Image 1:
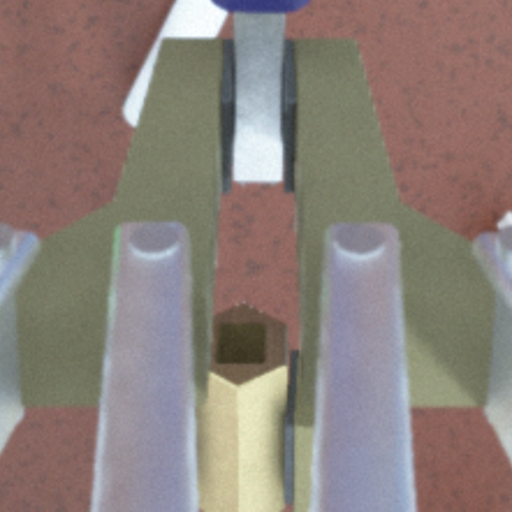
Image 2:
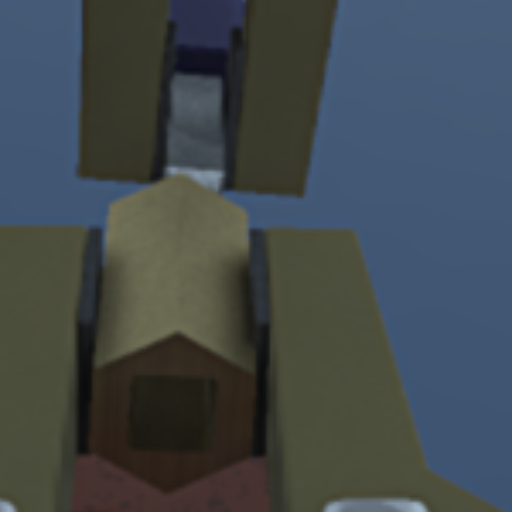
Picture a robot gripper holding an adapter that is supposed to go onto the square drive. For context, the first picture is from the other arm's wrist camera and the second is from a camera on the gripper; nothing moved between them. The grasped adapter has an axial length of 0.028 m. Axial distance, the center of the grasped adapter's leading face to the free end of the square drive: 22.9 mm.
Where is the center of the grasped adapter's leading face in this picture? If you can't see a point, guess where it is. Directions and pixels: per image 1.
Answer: (240, 343)
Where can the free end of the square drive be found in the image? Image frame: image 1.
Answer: (257, 173)
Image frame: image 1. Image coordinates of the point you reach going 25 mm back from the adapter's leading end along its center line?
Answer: (241, 469)
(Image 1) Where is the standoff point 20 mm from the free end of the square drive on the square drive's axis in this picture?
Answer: (256, 285)
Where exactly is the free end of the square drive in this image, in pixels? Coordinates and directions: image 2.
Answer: (192, 202)
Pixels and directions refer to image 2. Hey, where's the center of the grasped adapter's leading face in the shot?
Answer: (175, 241)
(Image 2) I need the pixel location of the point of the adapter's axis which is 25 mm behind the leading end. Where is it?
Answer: (172, 393)
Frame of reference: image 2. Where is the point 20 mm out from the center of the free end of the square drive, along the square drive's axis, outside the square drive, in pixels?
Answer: (190, 298)
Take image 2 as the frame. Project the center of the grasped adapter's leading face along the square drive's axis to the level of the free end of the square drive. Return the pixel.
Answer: (179, 138)
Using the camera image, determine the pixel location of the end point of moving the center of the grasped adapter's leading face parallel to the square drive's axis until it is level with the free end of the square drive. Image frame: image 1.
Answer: (241, 212)
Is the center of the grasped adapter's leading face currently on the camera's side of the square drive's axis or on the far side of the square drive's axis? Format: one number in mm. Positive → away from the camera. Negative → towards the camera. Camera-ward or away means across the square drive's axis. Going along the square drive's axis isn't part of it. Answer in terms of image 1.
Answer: -7.3
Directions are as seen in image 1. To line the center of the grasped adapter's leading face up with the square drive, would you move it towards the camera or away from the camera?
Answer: Away
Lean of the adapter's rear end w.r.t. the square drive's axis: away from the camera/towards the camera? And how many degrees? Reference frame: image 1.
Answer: 0.0 degrees
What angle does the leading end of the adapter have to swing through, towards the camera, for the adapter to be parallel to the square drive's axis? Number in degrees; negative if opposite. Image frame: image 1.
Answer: 0.0
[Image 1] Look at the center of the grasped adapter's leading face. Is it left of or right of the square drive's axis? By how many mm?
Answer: Left, 2.1 mm
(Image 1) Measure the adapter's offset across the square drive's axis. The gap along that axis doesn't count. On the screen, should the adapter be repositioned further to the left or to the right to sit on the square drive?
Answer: It should be repositioned further to the right.
